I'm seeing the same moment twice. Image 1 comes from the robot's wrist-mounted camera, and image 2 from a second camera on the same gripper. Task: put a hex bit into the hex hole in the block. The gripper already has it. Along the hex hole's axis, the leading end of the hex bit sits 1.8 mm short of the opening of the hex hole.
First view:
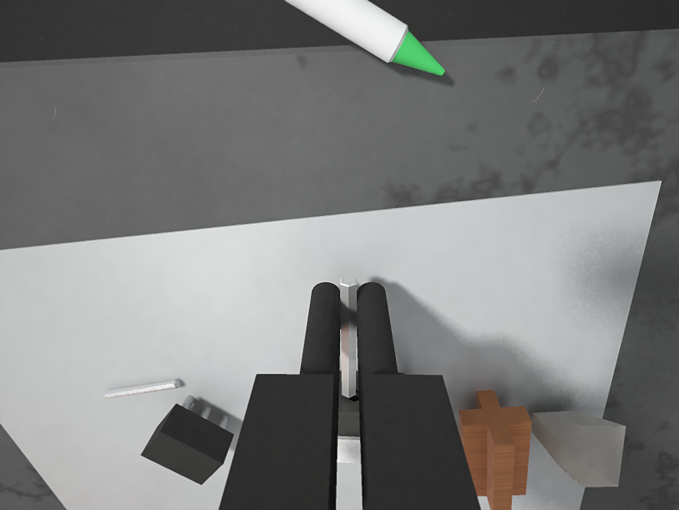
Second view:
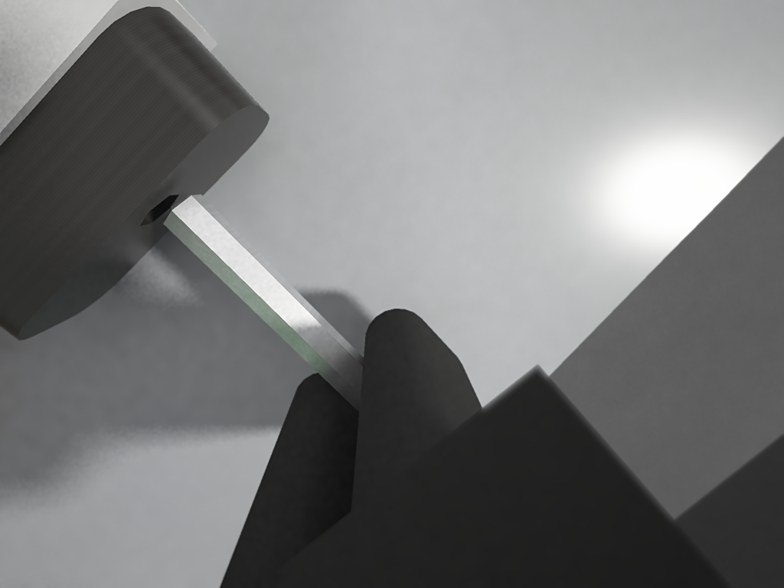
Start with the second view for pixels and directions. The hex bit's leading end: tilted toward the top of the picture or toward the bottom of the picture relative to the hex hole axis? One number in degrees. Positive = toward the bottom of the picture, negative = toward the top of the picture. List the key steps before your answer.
Leading end at (180, 206)
30 mm back along its center line: (308, 333)
If it were straight, that would be at (311, 329)
The difference has a component of 4.9 px toward the bottom of the picture
At about 5.62 px/mm, that's 4.9 / 5.62 = 0.9 mm
Its rear end leans asin(0.9 / 30) = 2° that way, so its leading end points toward the top of the picture
So: -2

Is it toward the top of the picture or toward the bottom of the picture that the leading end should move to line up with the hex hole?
down

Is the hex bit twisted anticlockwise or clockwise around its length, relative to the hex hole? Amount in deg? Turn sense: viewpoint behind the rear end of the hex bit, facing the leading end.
3° anticlockwise
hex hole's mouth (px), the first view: (354, 395)
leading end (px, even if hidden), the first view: (348, 392)
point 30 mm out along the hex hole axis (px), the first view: (353, 347)
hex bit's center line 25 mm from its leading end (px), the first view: (348, 354)
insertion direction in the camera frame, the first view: [0.03, 0.89, 0.45]
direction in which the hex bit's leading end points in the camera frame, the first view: [0.01, 0.87, 0.49]
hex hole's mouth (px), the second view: (160, 209)
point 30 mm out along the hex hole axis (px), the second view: (293, 332)
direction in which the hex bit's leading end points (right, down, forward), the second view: [-0.67, -0.72, -0.21]
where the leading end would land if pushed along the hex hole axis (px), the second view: (171, 198)
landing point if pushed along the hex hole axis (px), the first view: (348, 394)
